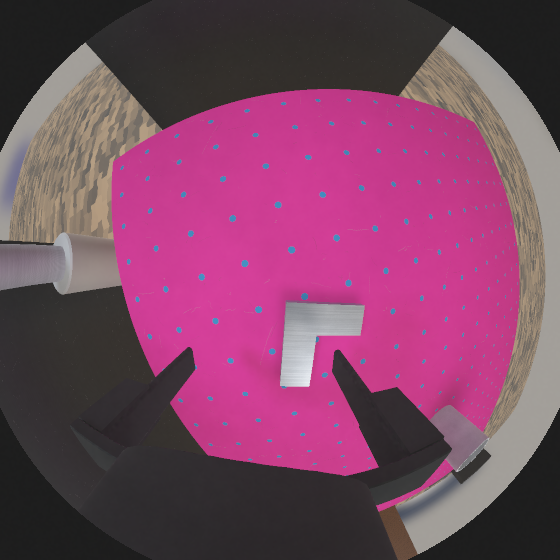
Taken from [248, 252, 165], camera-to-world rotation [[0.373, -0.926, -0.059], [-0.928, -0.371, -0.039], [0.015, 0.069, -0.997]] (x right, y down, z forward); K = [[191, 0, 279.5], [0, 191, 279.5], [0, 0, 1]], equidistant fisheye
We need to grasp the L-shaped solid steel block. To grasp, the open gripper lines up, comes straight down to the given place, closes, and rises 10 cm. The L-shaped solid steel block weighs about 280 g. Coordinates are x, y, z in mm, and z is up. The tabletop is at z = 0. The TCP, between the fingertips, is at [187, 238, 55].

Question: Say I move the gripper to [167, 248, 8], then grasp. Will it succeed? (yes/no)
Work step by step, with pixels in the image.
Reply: Open fingertips: [199, 350] and [299, 353]
Their height above the table: 8 mm
Way in: a finger hits the L-shaped solid steel block at [301, 363].
Answer: no

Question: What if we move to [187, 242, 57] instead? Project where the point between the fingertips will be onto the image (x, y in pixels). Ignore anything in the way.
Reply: [255, 363]

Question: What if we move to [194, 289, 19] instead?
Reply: [209, 312]

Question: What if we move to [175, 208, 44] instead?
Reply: [295, 382]

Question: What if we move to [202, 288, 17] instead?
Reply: [214, 303]
